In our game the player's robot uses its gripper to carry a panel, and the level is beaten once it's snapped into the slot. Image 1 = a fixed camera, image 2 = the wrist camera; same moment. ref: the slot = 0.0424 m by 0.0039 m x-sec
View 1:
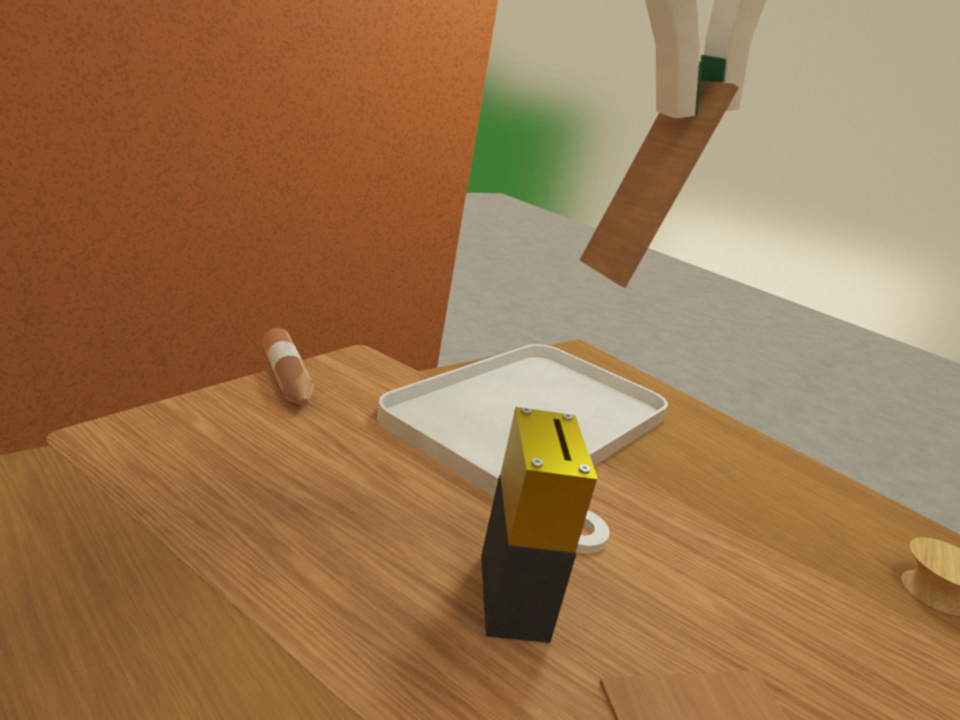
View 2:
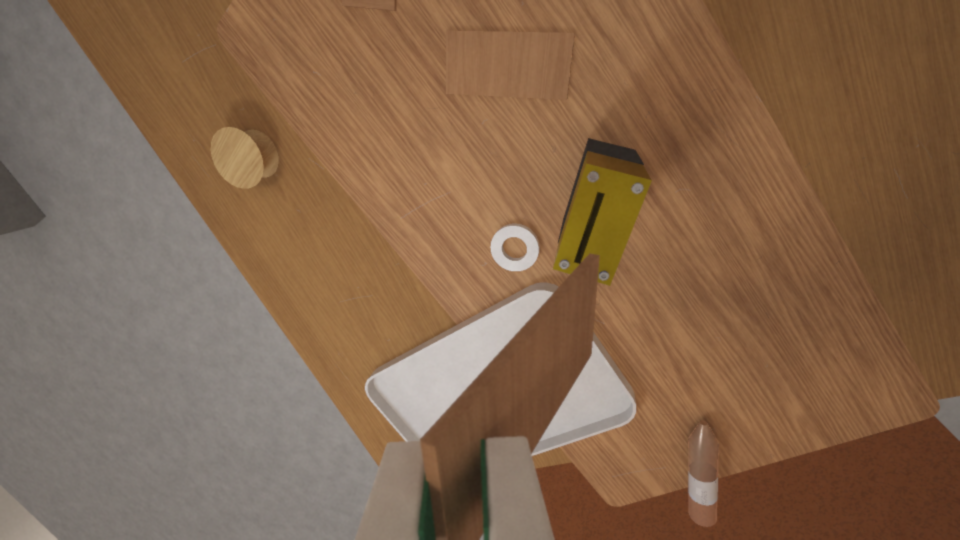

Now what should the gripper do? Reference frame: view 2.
Swing the panel's rear end 19 degrees to the right, pivoting on its tip. Roll it 14 degrees clockwise, as seen from its rear end. Move the panel 2 mm to the left. Then guide it straight in.
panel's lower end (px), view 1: [600, 273]
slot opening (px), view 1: [561, 438]
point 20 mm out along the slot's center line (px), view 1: [570, 404]
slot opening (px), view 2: [588, 229]
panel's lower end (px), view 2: [590, 306]
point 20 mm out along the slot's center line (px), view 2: [588, 241]
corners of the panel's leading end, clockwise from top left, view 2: [589, 253], [599, 255], [591, 354], [582, 352]
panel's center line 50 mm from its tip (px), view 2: [529, 391]
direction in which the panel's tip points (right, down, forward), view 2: [0.53, -0.40, 0.74]
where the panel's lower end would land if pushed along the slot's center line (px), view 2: [592, 229]
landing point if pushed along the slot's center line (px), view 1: [558, 438]
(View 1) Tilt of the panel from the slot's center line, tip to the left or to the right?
left
